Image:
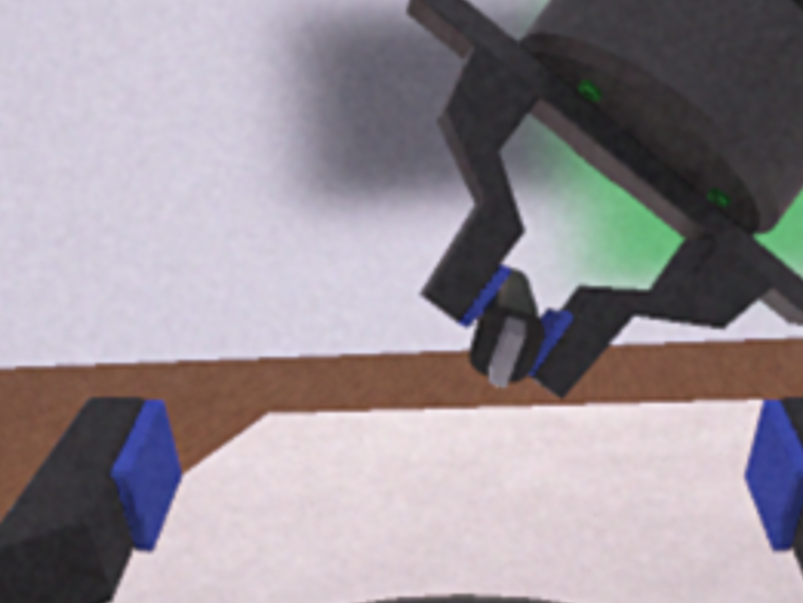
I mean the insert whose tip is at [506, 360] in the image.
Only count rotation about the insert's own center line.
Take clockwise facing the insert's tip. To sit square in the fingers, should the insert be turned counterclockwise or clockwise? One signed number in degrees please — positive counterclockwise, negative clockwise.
-20
